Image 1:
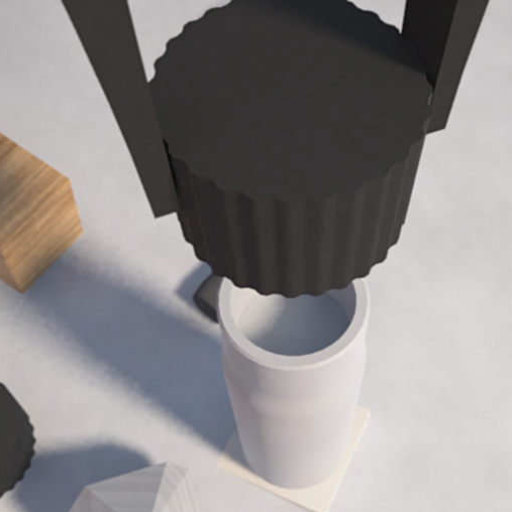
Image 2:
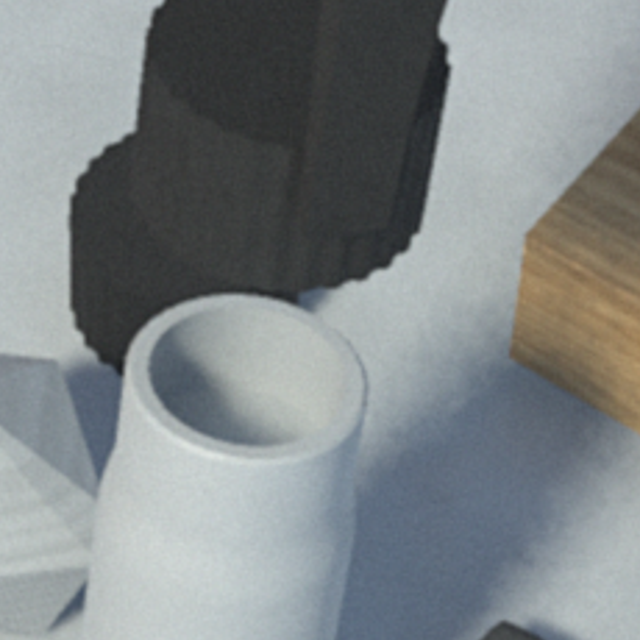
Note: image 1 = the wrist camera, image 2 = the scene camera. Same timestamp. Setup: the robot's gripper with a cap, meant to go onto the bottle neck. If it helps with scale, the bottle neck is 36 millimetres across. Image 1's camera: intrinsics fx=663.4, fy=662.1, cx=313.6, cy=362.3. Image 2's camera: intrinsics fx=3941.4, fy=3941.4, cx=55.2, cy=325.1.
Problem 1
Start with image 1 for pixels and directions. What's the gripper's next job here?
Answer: It's lined up and straight, so slide it straight on.
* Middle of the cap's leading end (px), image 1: (292, 198)
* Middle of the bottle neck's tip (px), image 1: (293, 298)
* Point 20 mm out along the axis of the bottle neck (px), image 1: (292, 249)
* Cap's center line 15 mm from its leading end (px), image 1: (291, 139)
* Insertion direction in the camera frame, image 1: [-0.02, 0.42, 0.91]
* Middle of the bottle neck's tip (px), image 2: (247, 375)
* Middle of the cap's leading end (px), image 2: (277, 191)
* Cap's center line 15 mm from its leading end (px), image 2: (289, 110)
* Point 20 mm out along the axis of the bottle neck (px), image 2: (263, 275)
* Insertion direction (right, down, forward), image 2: [-0.08, 0.72, 0.69]
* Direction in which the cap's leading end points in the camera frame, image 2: [-0.08, 0.72, 0.69]
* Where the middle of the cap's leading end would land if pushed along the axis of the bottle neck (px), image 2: (248, 375)
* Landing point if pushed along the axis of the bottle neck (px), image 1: (293, 298)
